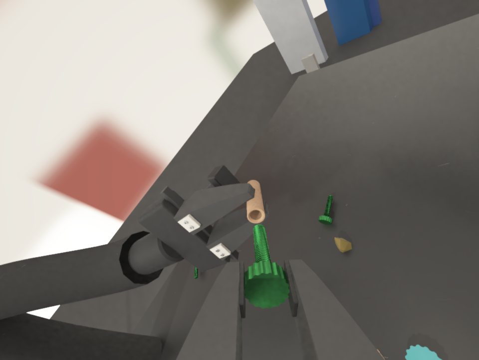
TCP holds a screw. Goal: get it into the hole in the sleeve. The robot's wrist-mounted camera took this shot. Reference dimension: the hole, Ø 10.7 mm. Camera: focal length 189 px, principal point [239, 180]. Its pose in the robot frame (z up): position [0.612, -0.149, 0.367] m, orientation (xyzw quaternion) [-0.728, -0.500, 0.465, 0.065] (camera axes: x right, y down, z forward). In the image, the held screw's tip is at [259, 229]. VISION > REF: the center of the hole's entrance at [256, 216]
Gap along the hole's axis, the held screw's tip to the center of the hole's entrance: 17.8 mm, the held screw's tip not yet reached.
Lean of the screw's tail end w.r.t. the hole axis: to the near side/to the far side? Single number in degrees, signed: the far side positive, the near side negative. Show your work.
If it were straight, the screw would be seen about 39° from end-on
It's seen about 32° from end-on
Its tail end leans 39 - 32 = 7° to the near side, so its tip points to the far side
So: -7
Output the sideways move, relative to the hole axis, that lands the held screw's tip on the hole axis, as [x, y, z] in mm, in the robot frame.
[-0.2, -1.0, 1.2]
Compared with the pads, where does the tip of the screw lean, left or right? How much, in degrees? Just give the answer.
0°
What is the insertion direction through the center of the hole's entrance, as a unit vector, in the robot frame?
[-0.95, -0.11, -0.29]
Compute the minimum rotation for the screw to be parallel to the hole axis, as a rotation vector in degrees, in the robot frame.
[0, 6, -4]
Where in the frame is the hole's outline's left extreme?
[250, 216]
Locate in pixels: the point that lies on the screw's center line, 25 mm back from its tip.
[261, 249]
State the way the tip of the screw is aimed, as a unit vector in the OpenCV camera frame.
[0.03, -0.30, 0.95]
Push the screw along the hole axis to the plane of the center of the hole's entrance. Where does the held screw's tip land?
[257, 216]
